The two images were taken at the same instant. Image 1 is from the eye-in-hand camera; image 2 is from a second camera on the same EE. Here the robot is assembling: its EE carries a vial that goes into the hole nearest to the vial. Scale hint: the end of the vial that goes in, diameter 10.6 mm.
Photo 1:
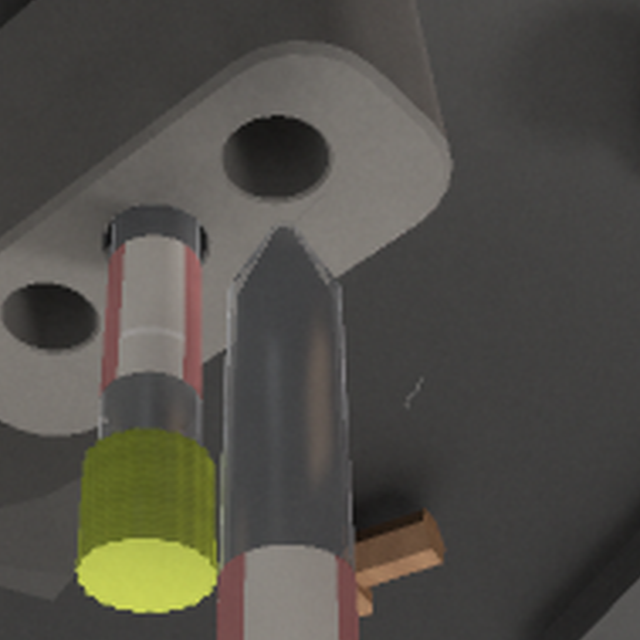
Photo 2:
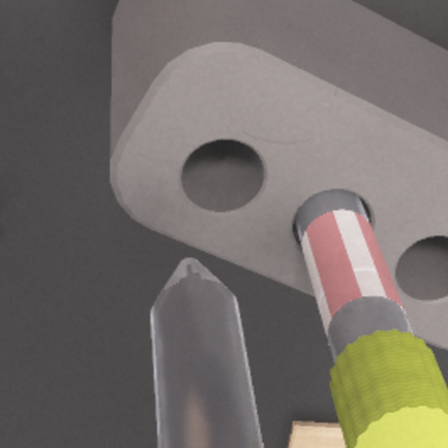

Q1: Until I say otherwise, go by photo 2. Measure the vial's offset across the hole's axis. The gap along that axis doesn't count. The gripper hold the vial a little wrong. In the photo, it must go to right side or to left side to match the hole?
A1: Right side
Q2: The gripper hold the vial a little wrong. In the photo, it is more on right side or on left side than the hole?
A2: Left side
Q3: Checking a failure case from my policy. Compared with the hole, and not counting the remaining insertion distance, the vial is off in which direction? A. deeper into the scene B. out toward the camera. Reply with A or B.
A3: A
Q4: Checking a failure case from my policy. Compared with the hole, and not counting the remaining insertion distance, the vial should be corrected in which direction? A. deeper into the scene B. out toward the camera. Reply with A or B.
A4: B
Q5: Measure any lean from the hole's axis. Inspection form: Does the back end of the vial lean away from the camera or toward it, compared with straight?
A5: The back end leans 2° away from the camera.
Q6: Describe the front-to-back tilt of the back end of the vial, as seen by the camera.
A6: Leaning away from the camera
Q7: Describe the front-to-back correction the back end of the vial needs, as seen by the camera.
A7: Leaning toward the camera
